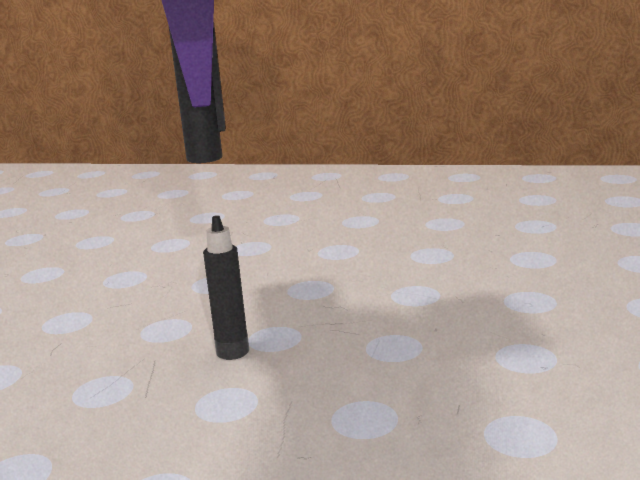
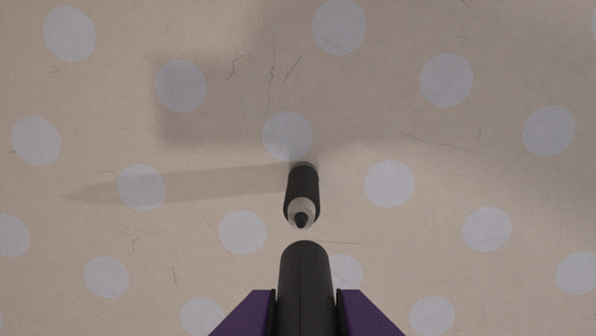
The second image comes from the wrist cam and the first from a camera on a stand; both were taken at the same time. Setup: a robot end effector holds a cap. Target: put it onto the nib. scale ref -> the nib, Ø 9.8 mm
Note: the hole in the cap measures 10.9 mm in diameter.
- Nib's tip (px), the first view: [216, 216]
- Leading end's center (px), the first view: [204, 158]
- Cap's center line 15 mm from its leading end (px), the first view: [199, 118]
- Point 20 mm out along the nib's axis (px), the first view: [209, 165]
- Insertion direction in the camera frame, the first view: [0.07, 0.94, 0.34]
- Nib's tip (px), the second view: [300, 224]
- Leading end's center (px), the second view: [304, 262]
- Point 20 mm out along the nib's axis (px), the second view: [299, 251]
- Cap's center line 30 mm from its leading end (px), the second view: [306, 330]
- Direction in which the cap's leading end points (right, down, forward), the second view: [0.00, -0.25, 0.97]
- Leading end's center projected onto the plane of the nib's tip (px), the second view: [305, 228]
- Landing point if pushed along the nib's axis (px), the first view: [212, 218]
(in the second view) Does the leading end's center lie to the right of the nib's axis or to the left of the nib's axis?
Right
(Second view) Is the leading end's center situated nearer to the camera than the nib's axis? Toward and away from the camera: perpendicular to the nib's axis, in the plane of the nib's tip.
No
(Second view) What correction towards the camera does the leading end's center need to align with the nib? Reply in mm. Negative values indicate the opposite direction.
+1
